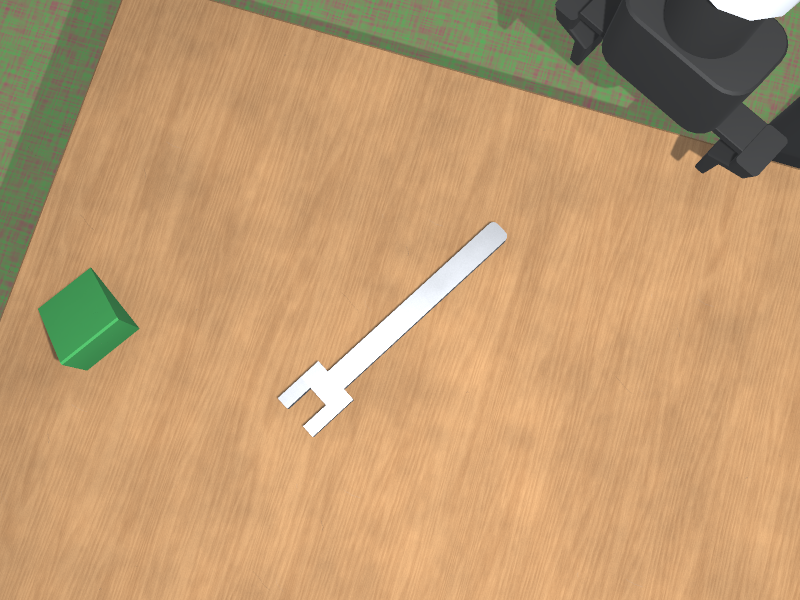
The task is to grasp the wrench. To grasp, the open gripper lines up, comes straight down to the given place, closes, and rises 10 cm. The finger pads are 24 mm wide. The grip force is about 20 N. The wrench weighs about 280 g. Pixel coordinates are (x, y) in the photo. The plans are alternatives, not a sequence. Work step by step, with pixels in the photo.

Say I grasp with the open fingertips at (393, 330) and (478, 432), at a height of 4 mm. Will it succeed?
Way in: a finger hits the wrench at (405, 319).
Answer: No

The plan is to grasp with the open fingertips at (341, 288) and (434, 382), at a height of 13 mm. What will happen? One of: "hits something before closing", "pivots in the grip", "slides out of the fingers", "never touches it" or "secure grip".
Way in: clear.
Between the pads: nothing. They close 4 mm short of it.
Answer: never touches it

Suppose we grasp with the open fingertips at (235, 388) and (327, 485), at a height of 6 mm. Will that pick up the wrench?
Way in: clear.
Between the pads: nothing. They close 4 mm to the side of it.
Answer: No.

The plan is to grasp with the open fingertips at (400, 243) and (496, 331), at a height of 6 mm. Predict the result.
Way in: clear.
The fingers overlap it by 3 mm from their tips.
Width at the pads: 18 mm
Once gripped, the pads press on it head-on.
Weight: about 280 g
Center of mass: (390, 330), 51 mm horizontally from the middle of where it's gripped
The pads can hold that.
Answer: It's held firmly, and lifts cleanly.

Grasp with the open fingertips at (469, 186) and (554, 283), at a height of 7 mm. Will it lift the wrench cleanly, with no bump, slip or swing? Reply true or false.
Way in: clear.
The fingers overlap it by 3 mm from their tips.
Width at the pads: 16 mm
Once gripped, the pads press on it head-on.
Weight: about 280 g
Center of mass: (390, 330), 105 mm horizontally from the middle of where it's gripped
That's more twist than the pads can resist.
Answer: false
